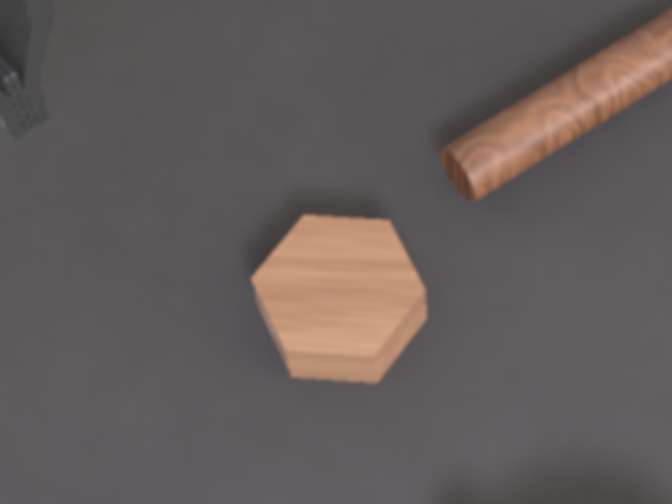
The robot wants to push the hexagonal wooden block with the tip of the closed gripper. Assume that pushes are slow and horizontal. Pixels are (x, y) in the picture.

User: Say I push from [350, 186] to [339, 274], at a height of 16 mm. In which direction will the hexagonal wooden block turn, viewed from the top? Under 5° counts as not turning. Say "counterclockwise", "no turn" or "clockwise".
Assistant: no turn
